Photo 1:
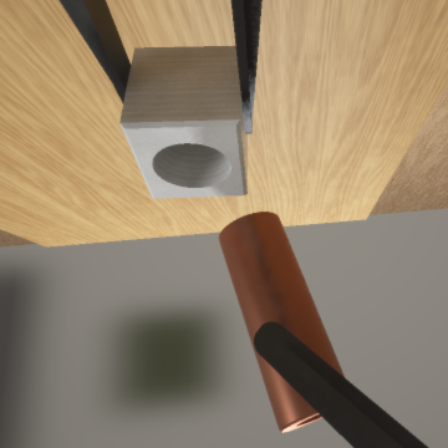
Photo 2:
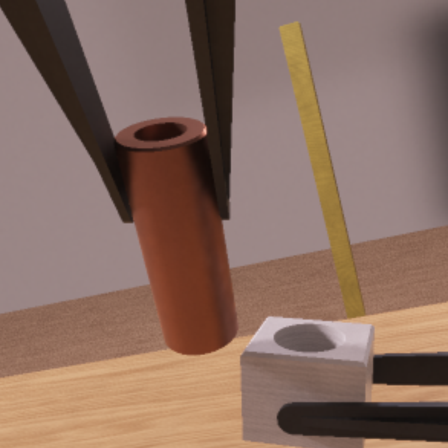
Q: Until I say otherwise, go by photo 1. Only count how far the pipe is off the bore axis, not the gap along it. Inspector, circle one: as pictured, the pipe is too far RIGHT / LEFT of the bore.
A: Right

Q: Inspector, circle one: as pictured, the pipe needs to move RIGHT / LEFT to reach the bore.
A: Left

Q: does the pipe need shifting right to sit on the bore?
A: no

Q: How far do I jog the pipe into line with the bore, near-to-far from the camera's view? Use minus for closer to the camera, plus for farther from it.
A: -29.7 mm

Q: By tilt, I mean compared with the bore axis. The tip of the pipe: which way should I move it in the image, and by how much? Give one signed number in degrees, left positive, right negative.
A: -17°
